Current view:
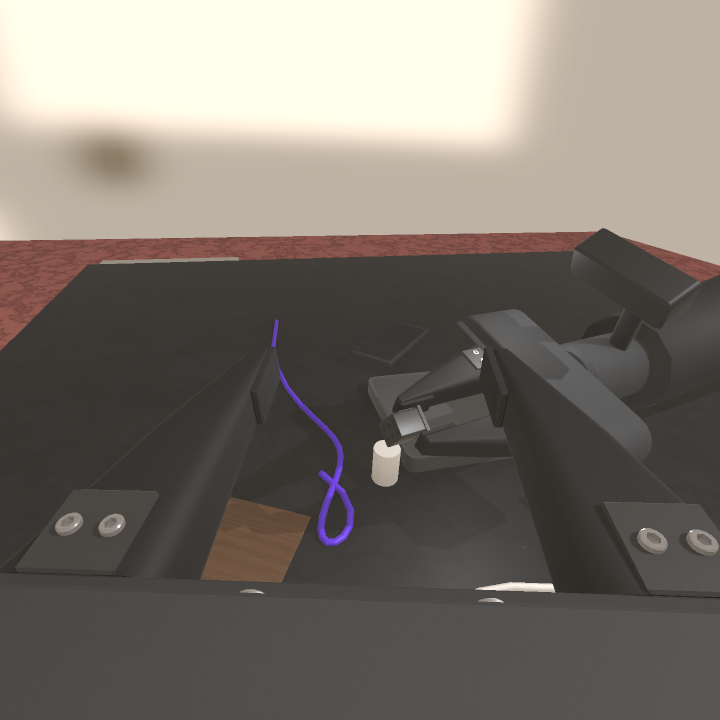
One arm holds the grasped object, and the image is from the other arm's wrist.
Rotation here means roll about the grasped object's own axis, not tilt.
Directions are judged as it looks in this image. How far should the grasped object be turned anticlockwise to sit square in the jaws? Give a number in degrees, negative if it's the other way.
+20
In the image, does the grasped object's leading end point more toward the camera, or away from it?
Toward
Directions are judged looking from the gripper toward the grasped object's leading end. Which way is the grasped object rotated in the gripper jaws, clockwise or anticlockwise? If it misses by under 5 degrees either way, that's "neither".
Anticlockwise
